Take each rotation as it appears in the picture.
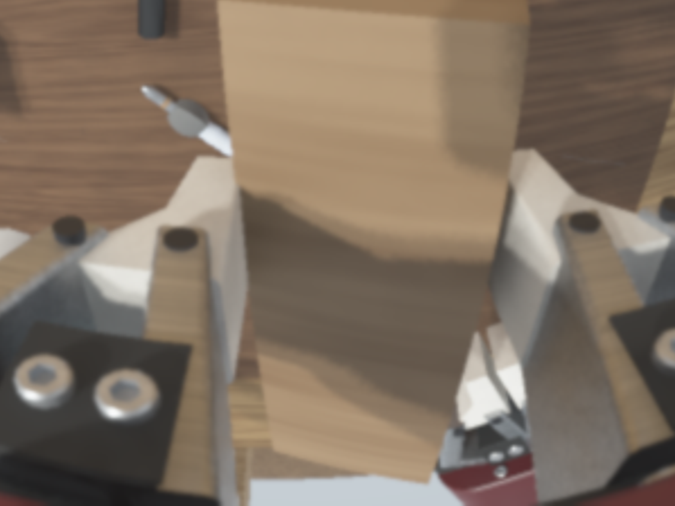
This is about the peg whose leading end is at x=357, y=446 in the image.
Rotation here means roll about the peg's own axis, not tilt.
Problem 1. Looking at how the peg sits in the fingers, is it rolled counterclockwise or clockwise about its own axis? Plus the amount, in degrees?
Clockwise, 19°

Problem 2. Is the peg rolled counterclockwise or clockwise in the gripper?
Clockwise
